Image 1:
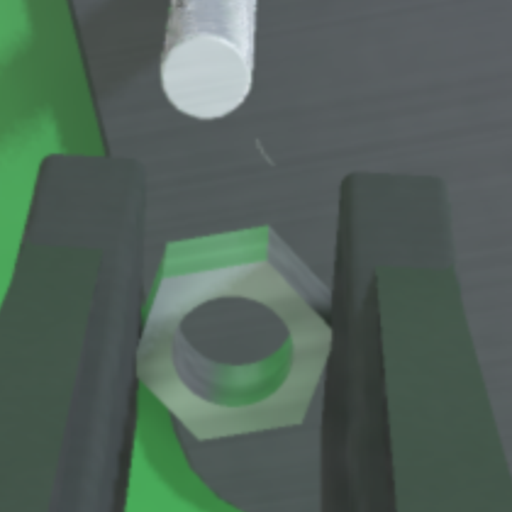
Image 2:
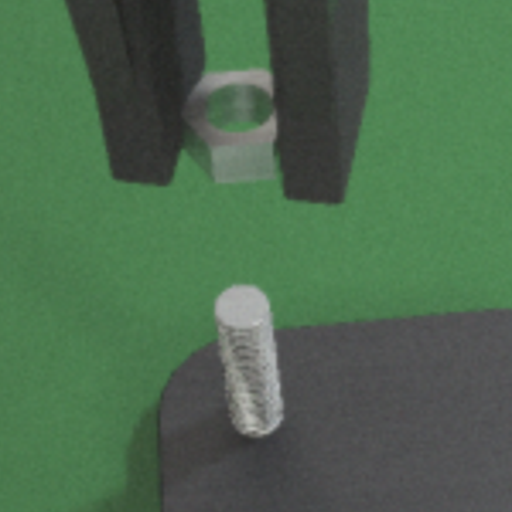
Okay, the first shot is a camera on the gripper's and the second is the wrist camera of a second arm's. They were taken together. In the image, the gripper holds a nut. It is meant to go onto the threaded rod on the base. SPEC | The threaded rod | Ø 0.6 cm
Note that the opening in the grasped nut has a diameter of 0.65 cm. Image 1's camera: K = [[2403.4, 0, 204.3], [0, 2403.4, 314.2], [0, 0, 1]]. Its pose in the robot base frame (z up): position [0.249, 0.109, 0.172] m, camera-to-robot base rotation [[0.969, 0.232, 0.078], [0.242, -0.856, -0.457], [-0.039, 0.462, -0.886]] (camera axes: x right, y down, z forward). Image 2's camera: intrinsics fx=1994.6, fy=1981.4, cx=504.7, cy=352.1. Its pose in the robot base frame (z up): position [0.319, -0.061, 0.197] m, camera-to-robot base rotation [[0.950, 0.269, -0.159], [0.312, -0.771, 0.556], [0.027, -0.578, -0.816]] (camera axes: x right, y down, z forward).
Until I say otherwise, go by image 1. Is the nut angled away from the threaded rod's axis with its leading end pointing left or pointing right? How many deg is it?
right, 1°
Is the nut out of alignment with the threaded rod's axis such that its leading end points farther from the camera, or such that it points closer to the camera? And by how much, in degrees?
farther, 3°
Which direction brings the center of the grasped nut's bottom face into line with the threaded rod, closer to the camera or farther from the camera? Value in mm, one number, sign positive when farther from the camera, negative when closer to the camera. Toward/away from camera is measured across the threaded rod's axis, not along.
-2.0
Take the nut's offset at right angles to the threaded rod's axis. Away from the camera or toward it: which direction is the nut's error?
Away from the camera.
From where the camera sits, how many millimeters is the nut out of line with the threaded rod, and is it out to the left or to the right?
2.9 mm, to the right
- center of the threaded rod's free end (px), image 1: (205, 78)
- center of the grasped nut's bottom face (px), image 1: (235, 312)
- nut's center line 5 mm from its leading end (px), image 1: (232, 351)
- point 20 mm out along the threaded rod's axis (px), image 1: (191, 208)
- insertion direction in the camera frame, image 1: [0.04, -0.46, 0.89]
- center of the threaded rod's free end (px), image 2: (241, 306)
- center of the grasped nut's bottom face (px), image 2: (242, 146)
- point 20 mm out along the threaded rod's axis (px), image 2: (225, 184)
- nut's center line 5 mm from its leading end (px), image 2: (238, 108)
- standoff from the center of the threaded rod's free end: 28.5 mm
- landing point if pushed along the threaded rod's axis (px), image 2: (264, 325)
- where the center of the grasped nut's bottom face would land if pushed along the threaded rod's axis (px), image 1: (247, 110)
